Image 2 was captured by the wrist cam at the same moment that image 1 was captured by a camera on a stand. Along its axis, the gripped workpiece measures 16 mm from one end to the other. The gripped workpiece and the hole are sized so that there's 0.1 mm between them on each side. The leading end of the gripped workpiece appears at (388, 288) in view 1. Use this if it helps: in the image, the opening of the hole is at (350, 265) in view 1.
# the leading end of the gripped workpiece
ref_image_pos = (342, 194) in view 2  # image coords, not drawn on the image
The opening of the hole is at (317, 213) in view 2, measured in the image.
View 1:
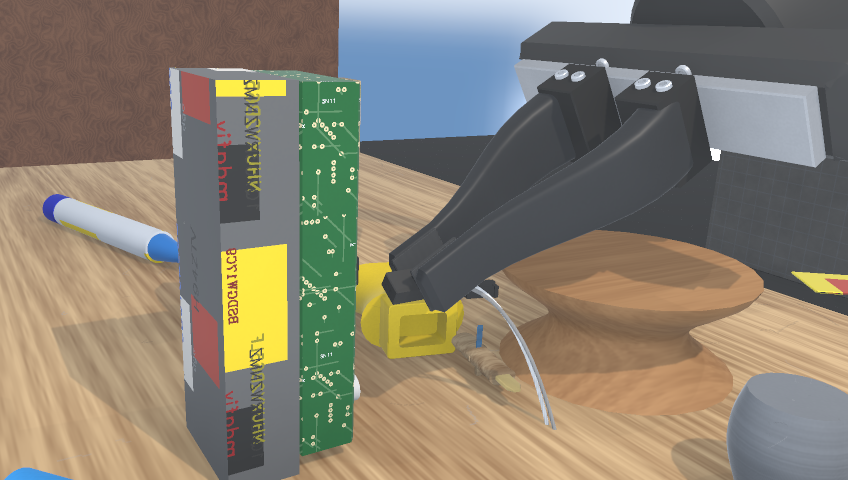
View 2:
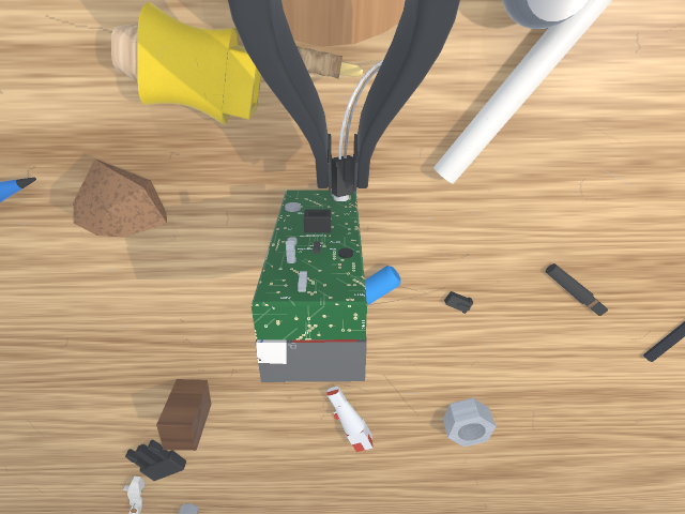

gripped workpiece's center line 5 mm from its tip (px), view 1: (403, 286)
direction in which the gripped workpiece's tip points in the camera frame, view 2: [-0.01, 0.85, 0.52]
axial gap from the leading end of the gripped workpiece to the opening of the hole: 7 mm
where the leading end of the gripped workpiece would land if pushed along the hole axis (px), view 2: (342, 208)
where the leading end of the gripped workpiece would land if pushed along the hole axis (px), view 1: (367, 292)
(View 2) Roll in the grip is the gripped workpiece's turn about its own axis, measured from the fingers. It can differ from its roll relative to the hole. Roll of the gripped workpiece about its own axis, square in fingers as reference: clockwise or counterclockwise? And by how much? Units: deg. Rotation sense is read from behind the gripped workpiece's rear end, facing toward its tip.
counterclockwise, 30 degrees
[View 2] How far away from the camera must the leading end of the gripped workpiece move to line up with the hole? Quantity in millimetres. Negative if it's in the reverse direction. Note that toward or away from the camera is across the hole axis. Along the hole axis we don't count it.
-4
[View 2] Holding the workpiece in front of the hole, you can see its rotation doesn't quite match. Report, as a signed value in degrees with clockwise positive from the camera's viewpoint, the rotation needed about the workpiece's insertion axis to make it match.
+30 degrees
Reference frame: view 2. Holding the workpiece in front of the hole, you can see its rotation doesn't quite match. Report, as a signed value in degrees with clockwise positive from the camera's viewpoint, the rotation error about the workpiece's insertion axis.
-30 degrees
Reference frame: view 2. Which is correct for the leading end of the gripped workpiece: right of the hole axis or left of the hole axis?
right
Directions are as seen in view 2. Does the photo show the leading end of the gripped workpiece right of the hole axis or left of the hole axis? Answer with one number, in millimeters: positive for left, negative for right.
-11
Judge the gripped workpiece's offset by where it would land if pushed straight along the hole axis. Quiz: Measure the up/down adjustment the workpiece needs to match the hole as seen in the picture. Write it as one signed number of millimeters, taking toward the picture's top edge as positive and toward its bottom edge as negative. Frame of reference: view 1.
+8 mm
